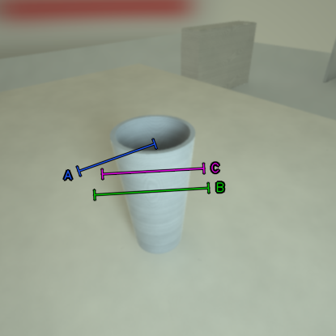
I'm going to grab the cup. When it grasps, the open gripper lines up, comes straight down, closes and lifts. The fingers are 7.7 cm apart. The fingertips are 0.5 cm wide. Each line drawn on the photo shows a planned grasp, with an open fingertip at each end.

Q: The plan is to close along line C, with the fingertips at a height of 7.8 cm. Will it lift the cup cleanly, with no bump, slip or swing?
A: Yes
